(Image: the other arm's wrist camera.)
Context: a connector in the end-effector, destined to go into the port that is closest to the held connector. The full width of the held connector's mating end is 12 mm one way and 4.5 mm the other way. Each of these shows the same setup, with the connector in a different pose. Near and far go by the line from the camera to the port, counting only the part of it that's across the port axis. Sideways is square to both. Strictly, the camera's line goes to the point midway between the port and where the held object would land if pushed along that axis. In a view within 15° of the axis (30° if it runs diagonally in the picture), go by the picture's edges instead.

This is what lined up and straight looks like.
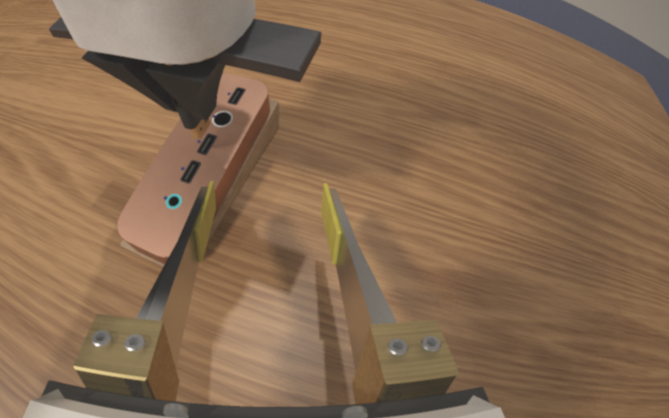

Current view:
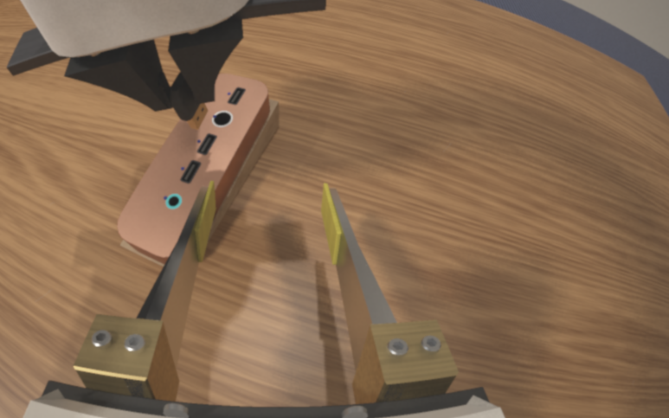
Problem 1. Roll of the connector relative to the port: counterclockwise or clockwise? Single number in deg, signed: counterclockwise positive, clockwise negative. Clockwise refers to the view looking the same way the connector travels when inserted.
1.5

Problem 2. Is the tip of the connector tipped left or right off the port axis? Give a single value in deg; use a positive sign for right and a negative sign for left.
5.2

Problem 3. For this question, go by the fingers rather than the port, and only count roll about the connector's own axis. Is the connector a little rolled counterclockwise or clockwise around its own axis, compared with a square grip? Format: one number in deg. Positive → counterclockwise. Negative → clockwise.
-26.9

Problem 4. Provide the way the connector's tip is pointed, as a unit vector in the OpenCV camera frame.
[0.11, 0.37, 0.92]

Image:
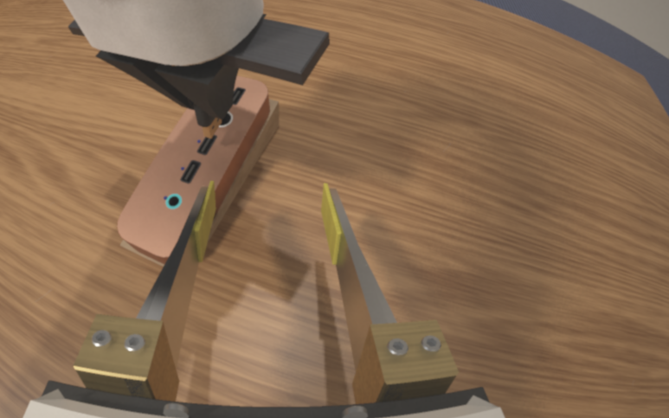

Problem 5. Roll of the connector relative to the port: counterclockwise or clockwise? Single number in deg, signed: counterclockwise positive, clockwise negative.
-0.2

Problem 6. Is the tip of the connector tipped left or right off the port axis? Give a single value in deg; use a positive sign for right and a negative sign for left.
-5.2

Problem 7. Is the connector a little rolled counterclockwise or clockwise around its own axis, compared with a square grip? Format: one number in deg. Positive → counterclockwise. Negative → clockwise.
5.6

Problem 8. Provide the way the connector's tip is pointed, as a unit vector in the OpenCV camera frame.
[-0.03, 0.48, 0.87]
